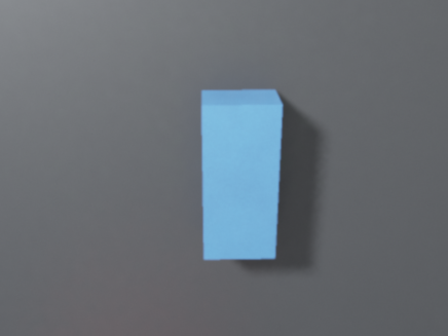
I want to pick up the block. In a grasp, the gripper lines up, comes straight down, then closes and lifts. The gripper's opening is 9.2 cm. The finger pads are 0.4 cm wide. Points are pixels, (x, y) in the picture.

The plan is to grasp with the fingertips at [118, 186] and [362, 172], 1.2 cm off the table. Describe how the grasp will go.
It's held firmly, and lifts cleanly.
